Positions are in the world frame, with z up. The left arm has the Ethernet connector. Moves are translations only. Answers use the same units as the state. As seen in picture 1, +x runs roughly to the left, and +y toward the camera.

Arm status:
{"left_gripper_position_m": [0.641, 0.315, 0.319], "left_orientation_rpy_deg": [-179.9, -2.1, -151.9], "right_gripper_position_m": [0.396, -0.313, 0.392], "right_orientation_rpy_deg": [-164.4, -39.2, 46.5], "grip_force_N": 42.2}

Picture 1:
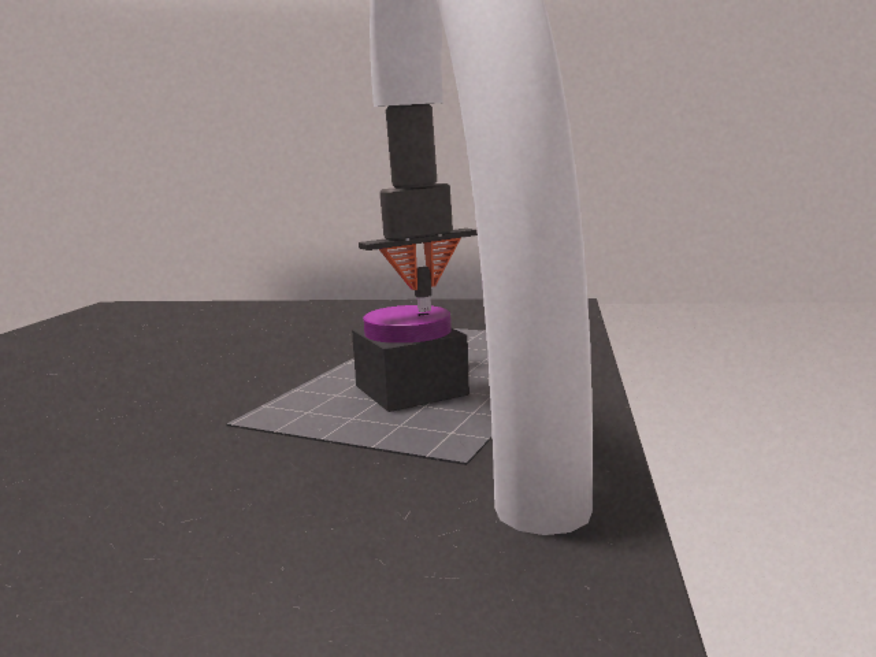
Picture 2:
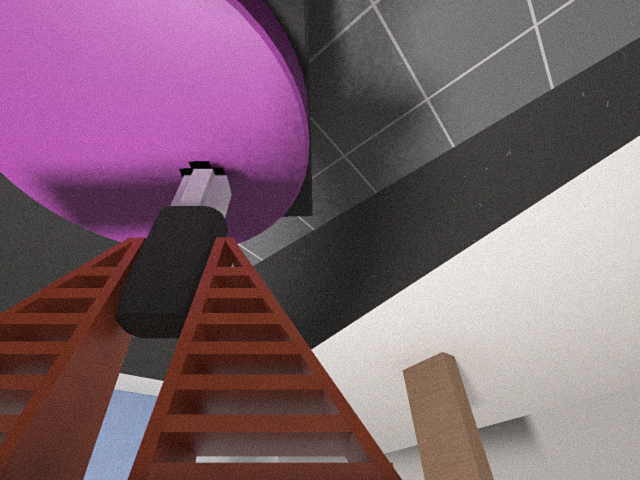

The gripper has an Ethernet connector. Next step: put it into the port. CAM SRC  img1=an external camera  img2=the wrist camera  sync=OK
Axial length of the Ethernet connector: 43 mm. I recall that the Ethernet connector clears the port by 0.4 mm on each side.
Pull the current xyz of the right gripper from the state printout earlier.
[0.396, -0.313, 0.392]
